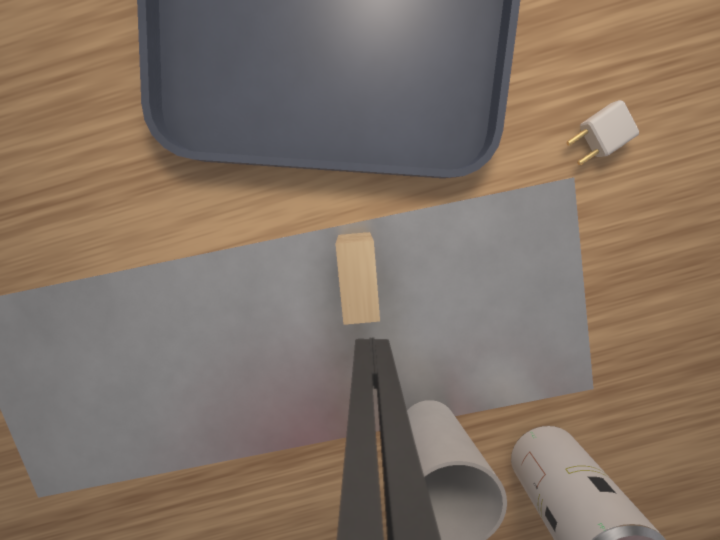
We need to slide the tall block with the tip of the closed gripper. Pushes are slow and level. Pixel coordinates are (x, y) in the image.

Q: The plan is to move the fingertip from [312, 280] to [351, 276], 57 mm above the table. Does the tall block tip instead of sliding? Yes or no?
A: Yes
